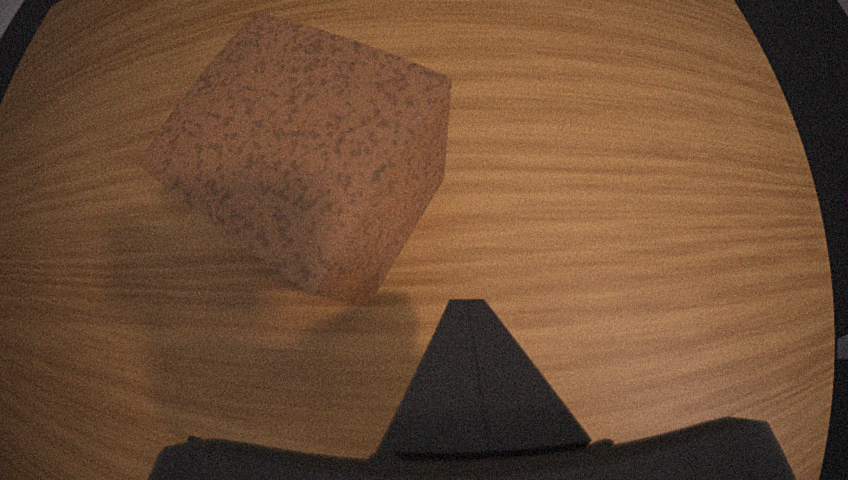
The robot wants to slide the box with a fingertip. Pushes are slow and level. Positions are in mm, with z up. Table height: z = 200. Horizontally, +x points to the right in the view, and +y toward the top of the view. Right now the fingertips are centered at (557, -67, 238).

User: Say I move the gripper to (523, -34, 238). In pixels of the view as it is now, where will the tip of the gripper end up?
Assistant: (356, 211)

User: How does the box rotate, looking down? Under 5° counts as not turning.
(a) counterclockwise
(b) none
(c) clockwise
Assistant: b
